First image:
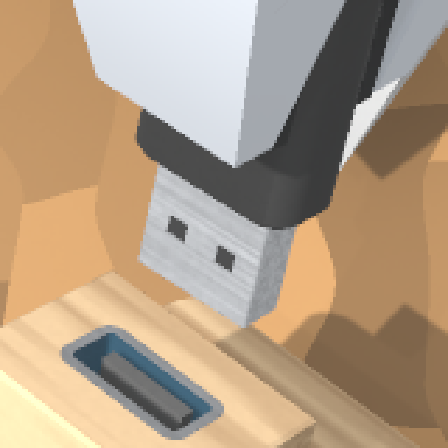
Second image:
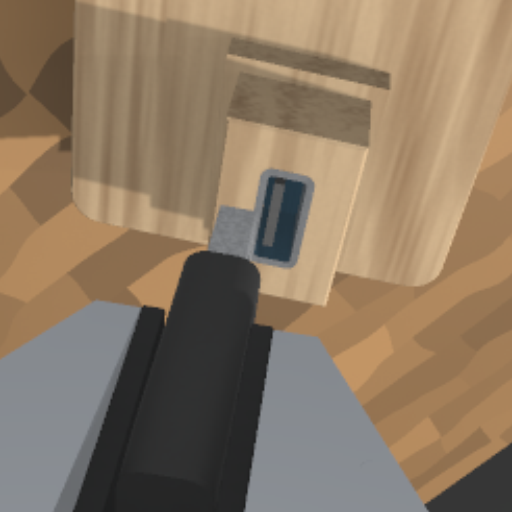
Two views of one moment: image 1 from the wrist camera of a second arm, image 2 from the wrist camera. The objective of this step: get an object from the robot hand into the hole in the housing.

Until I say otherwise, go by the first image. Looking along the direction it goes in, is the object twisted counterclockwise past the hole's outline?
Yes.

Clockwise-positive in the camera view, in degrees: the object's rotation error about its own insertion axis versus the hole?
-3°

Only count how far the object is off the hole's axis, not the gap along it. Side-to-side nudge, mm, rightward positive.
-3 mm

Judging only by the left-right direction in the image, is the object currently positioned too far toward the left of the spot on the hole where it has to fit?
No

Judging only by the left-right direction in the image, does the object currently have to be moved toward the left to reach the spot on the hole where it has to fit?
Yes

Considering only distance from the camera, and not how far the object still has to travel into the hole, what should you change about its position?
Move it closer to the camera
